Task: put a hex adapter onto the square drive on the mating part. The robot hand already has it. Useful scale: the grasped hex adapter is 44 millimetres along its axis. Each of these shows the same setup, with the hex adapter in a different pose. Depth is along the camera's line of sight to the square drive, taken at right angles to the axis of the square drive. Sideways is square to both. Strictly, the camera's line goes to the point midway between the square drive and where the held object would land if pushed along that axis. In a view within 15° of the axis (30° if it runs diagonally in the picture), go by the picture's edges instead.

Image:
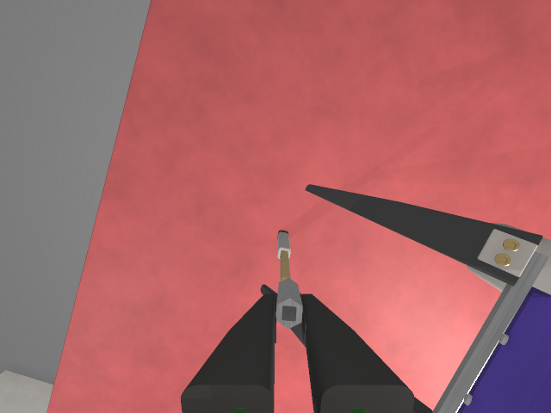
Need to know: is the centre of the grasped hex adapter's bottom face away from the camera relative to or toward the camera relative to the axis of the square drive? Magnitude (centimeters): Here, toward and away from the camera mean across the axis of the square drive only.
0.03 cm toward
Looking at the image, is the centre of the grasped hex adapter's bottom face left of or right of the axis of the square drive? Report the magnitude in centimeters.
0.13 cm right
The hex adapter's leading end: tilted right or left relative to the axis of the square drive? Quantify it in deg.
0°

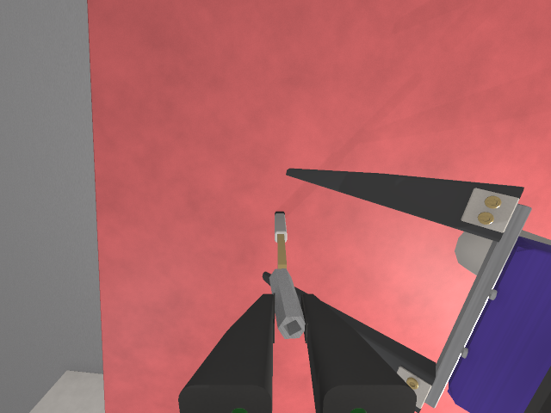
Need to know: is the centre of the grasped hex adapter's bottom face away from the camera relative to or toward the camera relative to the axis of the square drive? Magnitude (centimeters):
0.32 cm toward
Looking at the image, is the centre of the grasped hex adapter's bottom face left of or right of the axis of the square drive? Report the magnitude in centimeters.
0.17 cm left
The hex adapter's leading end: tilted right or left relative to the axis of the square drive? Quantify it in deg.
7° left

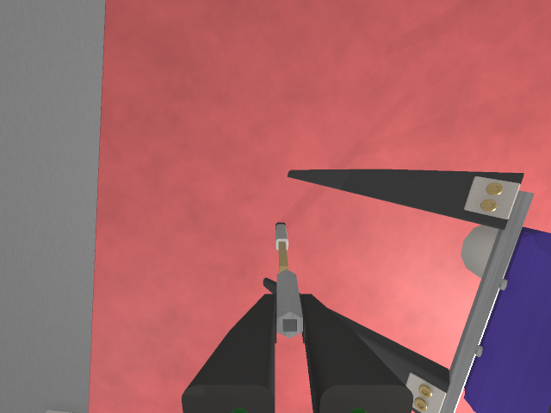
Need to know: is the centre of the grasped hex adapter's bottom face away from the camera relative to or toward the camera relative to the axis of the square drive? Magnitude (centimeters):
0.12 cm away
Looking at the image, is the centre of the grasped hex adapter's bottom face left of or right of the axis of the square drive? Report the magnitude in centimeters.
0.12 cm right
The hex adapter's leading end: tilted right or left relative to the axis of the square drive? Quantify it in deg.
0°

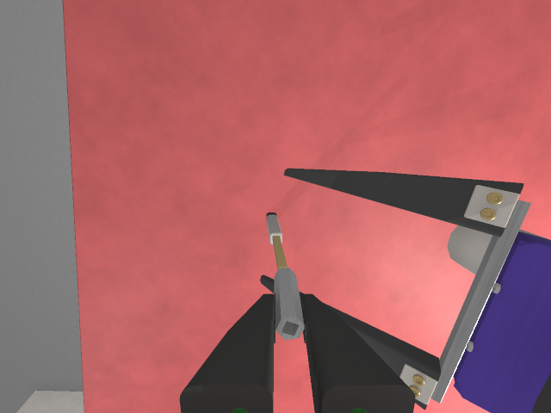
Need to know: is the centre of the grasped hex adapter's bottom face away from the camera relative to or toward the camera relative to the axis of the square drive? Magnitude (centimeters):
0.27 cm toward
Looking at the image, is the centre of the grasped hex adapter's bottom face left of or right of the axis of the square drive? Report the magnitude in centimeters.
0.05 cm right
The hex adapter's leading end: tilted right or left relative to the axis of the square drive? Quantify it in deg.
3° right

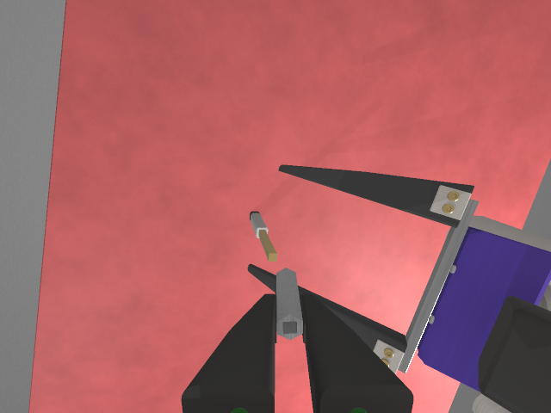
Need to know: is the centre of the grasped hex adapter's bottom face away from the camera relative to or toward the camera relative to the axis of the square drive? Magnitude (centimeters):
0.26 cm away
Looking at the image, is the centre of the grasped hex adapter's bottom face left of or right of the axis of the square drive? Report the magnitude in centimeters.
0.27 cm right
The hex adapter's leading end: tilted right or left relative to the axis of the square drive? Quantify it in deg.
11° right

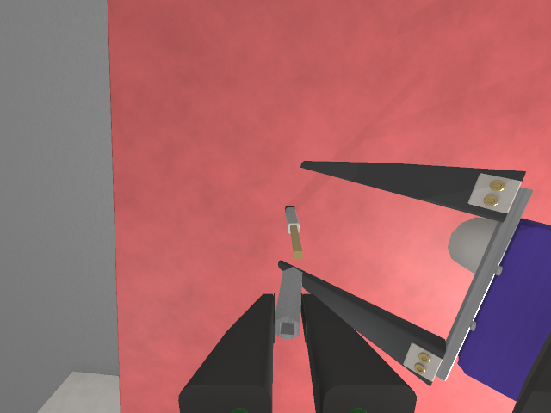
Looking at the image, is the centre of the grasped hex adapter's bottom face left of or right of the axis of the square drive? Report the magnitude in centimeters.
0.63 cm left
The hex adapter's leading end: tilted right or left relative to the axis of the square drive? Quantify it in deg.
7° right

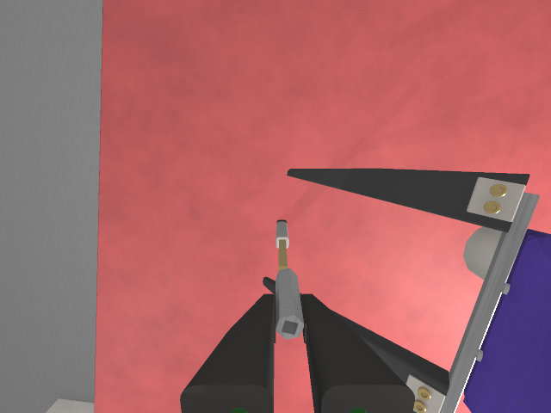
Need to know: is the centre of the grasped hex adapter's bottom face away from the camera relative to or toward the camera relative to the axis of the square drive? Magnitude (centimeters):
0.01 cm away
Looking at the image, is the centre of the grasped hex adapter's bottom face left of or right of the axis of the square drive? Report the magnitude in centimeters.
0.19 cm right
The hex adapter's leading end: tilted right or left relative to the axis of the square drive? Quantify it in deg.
1° left
